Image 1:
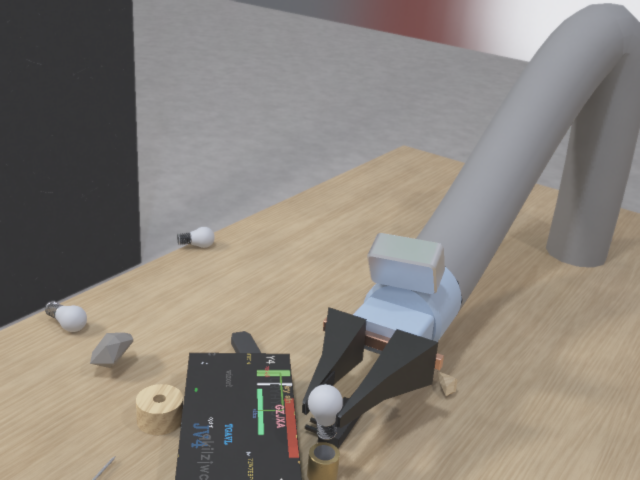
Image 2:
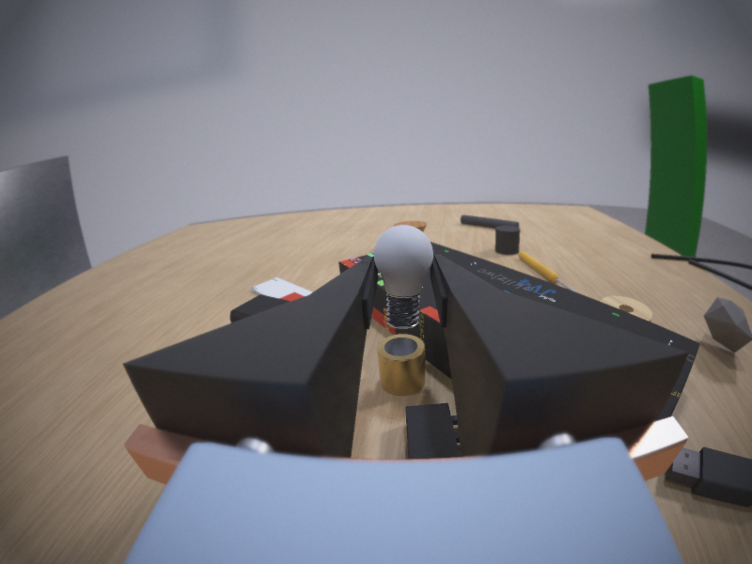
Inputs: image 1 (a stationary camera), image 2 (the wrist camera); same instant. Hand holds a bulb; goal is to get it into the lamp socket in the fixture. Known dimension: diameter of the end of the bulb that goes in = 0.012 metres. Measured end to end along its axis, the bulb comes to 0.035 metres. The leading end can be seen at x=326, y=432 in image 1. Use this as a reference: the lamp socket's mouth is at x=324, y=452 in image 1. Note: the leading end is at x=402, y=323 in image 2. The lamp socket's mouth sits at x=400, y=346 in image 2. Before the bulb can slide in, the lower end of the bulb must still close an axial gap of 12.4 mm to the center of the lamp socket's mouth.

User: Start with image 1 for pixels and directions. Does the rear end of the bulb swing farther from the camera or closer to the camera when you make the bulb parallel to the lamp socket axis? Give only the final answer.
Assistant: farther
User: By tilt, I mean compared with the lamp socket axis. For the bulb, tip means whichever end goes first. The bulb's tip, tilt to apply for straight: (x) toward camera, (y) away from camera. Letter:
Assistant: x
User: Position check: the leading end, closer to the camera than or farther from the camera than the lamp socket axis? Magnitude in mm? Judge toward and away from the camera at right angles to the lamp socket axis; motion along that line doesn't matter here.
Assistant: 3.7 mm farther
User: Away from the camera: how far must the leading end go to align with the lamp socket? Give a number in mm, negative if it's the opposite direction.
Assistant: -3.7
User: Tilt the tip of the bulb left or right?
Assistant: Left
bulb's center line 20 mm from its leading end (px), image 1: x=325, y=408
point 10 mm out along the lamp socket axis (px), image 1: x=325, y=440
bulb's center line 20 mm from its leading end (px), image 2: x=403, y=268
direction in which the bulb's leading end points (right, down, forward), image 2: [0.01, 0.97, 0.26]
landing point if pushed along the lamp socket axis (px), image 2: x=404, y=351
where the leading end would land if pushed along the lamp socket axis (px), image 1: x=325, y=448
